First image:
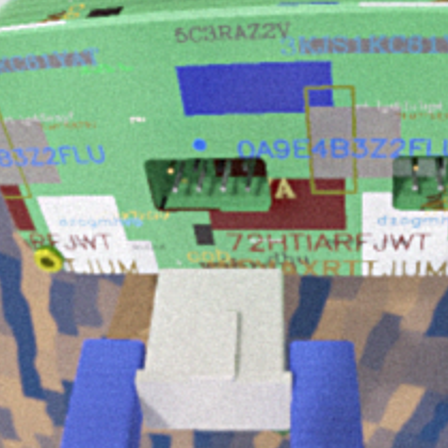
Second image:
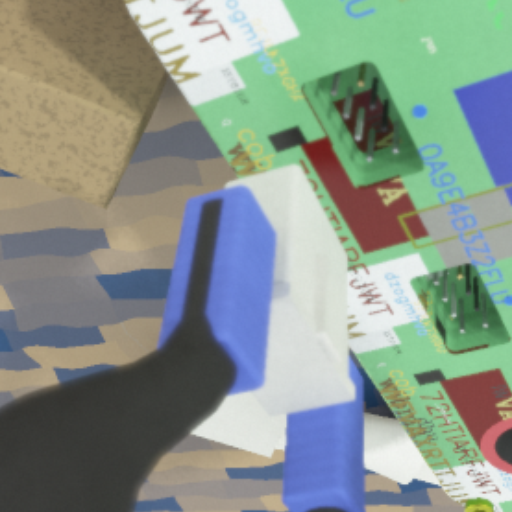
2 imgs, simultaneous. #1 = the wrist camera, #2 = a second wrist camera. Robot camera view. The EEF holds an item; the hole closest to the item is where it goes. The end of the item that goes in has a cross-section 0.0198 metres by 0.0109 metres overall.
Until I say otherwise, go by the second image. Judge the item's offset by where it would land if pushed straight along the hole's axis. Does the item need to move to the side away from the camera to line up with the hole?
No
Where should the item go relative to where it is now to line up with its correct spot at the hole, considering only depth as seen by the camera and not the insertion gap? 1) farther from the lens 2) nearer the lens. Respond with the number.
2
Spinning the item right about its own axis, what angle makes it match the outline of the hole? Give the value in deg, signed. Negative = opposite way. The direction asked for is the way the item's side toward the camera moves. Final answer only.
-5
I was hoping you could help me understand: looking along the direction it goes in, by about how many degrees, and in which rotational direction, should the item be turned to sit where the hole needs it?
5° counterclockwise
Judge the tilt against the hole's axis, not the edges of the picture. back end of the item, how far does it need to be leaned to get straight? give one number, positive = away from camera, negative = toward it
-3°
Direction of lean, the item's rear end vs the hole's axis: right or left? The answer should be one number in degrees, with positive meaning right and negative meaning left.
5
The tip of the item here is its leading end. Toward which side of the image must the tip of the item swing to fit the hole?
Right
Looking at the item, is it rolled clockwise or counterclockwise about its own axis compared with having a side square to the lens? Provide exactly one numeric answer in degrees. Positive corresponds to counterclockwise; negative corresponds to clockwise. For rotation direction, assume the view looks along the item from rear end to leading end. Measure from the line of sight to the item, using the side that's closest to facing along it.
25
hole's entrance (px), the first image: x=207, y=185
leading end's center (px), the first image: x=222, y=291
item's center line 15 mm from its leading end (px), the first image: x=217, y=363
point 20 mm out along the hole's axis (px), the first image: x=186, y=273
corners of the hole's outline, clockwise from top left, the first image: x=141, y=159, x=265, y=156, x=272, y=211, x=155, y=211
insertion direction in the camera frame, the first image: [0.10, -0.70, 0.71]
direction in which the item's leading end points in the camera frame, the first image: [0.00, -0.66, 0.75]
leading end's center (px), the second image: x=288, y=222
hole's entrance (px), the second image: x=364, y=128
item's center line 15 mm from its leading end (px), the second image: x=282, y=307
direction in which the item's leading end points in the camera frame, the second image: [0.00, -0.66, 0.75]
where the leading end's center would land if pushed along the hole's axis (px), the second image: x=300, y=165
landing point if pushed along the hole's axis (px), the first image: x=232, y=236
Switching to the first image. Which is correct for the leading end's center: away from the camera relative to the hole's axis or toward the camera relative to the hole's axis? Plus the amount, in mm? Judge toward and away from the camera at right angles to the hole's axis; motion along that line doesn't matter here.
10.5 mm away
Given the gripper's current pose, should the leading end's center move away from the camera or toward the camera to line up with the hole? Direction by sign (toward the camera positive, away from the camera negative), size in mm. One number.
10.5
